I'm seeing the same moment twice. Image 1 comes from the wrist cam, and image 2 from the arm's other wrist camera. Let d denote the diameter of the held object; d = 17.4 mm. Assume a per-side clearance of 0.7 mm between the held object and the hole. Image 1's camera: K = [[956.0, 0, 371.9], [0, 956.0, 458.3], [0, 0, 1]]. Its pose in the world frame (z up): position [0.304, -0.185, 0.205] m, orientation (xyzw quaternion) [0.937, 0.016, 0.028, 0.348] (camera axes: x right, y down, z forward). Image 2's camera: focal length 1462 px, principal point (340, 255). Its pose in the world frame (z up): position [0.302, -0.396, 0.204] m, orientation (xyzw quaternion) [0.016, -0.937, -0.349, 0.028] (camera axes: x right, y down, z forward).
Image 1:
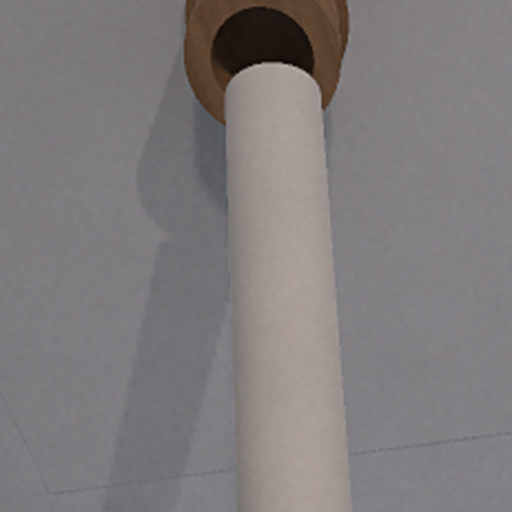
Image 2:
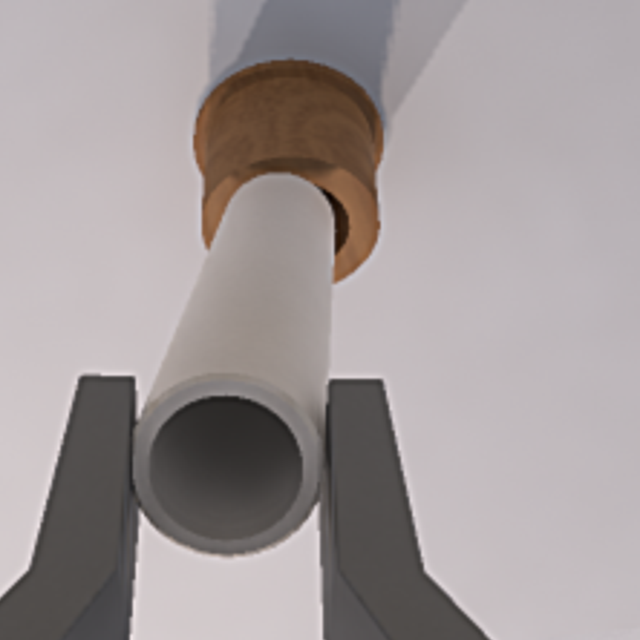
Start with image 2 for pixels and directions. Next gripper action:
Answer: Swing the held object's tail end 3° right and 28° away from the camera, pivoting on its tip. Move the held object 1.9 mm right and 4.7 mm away from the camera. Then slide it straight in.
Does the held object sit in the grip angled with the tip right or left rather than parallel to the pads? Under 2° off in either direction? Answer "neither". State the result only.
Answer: Right
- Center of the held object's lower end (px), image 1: (273, 98)
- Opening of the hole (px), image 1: (262, 61)
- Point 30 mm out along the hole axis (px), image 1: (254, 125)
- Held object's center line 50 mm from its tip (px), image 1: (285, 342)
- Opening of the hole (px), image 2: (290, 227)
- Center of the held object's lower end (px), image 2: (279, 227)
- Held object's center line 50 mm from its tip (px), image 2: (260, 312)
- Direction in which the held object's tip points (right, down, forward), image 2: [0.01, -0.23, 0.97]
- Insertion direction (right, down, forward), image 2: [-0.04, -0.65, 0.75]
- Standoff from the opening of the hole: 5.7 mm
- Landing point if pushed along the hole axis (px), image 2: (278, 205)
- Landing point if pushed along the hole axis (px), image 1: (274, 87)
